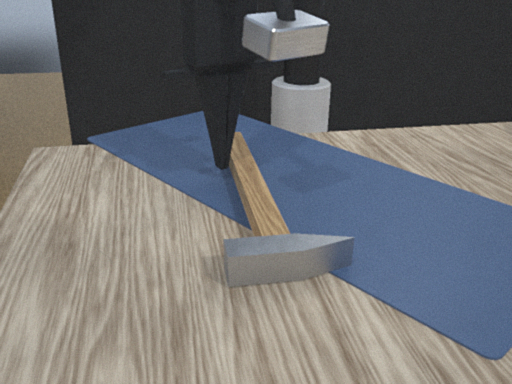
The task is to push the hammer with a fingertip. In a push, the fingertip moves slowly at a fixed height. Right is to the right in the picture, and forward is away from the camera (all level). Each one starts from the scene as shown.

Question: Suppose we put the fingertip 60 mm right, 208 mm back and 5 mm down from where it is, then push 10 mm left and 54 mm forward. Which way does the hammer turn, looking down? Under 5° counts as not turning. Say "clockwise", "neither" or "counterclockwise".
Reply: neither

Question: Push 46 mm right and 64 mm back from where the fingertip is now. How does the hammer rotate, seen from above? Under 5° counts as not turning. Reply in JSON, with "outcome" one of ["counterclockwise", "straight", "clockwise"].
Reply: {"outcome": "clockwise"}

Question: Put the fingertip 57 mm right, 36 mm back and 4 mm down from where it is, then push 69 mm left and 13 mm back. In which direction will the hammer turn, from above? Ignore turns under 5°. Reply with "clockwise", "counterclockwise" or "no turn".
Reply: counterclockwise

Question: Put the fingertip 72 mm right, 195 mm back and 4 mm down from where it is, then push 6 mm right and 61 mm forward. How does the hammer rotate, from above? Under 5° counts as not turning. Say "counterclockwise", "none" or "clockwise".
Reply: counterclockwise

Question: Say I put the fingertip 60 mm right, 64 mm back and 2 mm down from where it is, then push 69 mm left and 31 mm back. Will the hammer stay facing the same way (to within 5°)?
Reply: No

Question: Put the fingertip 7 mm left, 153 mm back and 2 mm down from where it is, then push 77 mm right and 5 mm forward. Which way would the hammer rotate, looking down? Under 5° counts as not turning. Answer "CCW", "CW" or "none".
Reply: CCW
